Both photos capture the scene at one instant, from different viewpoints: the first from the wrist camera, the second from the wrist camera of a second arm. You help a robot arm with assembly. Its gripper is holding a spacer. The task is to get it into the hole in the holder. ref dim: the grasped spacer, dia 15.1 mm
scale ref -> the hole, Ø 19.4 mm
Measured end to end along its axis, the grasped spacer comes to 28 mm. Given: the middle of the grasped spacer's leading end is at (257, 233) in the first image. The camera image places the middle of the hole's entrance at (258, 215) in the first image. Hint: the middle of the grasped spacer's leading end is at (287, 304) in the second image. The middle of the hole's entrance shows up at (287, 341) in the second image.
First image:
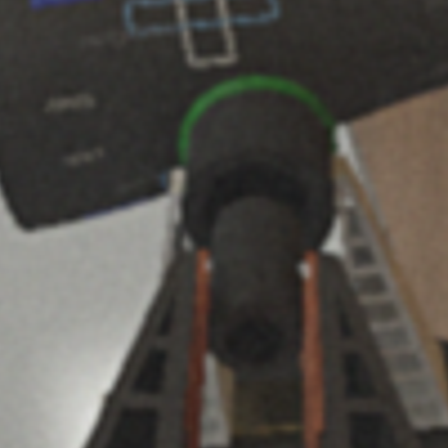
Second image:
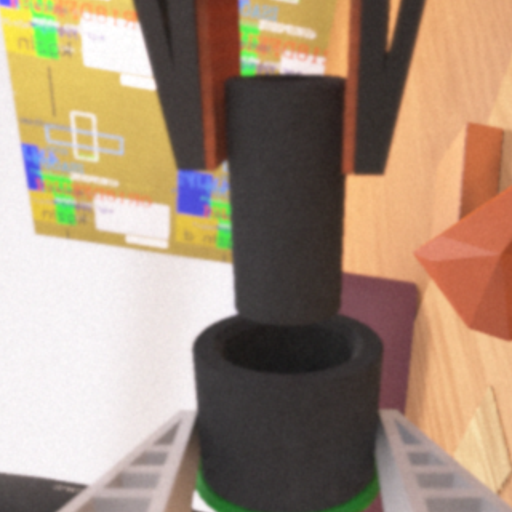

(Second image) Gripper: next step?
It's lined up and straight, so slide it straight in.
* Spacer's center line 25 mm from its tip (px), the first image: (255, 328)
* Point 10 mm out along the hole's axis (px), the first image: (257, 249)
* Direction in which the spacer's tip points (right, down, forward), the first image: [0.00, -0.43, 0.90]
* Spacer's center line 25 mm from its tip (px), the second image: (287, 106)
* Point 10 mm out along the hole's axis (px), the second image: (287, 273)
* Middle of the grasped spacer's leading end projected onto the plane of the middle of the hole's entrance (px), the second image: (287, 341)
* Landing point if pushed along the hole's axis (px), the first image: (258, 215)
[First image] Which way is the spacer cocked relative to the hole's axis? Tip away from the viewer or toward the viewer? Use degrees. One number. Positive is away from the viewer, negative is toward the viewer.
0
